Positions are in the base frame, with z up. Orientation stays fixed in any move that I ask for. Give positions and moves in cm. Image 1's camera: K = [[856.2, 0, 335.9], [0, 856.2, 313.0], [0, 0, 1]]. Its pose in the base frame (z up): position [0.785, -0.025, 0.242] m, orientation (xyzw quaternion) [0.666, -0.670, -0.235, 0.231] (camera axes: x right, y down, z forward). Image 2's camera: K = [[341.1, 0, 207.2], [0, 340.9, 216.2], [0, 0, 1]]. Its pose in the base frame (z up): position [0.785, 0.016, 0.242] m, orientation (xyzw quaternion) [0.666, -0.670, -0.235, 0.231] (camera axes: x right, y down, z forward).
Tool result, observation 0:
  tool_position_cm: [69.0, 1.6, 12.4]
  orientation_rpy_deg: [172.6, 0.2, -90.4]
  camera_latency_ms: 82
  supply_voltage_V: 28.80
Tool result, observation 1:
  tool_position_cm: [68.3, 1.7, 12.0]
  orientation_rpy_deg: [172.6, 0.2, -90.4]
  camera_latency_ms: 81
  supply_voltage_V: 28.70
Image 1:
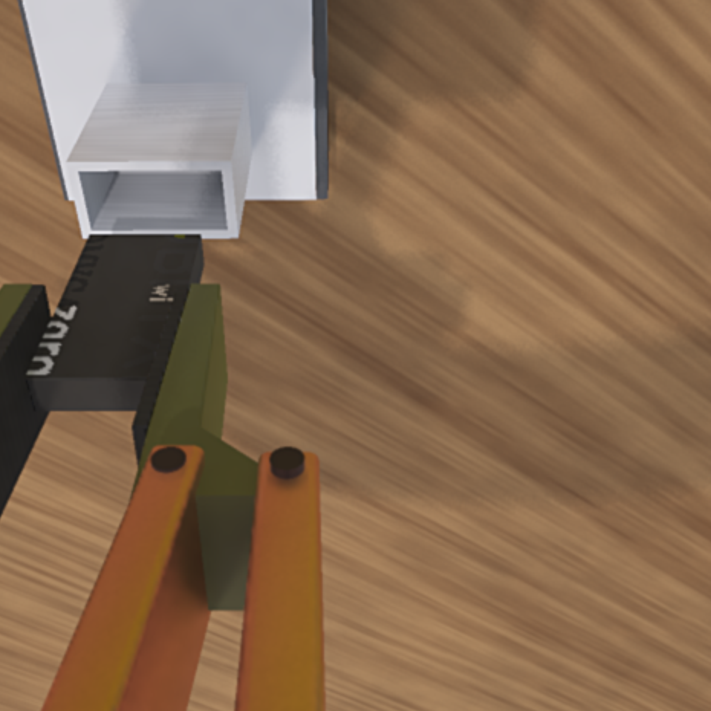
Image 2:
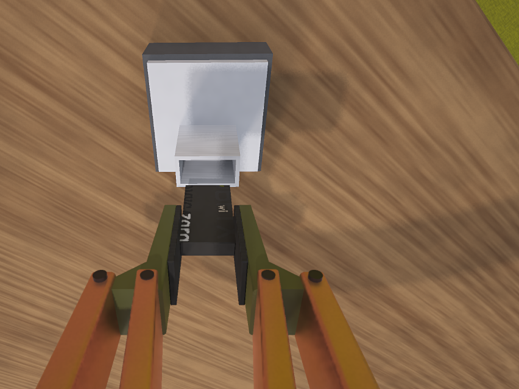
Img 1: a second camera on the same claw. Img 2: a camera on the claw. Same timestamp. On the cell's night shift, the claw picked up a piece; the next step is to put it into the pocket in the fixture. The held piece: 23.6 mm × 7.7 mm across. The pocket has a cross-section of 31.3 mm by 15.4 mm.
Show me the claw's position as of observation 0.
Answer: [69.0, 1.6, 12.4]
